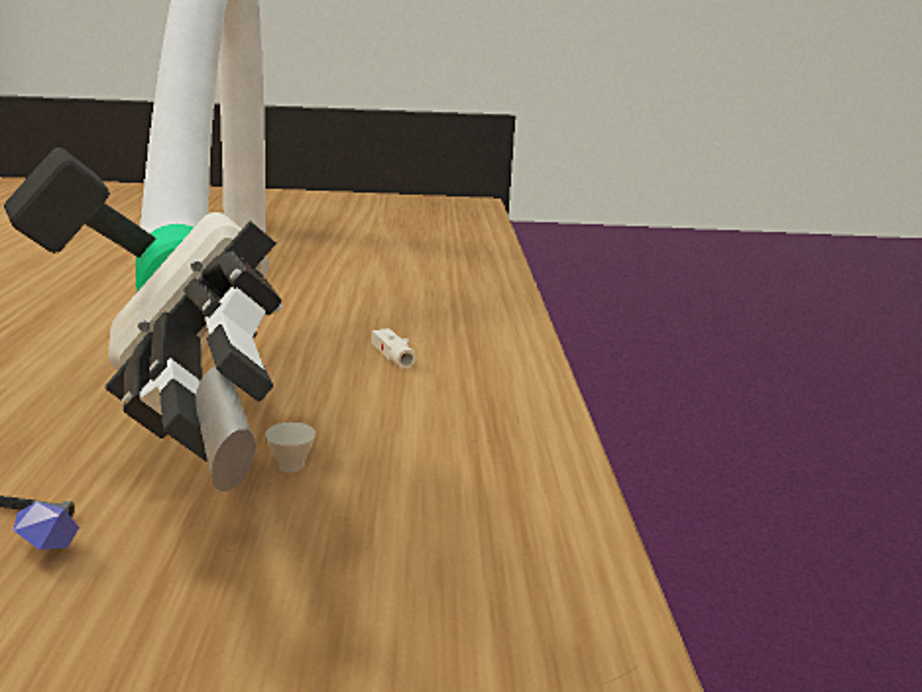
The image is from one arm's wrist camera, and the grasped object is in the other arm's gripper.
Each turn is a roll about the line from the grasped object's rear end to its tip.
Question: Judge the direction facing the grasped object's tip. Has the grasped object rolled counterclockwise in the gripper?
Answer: yes
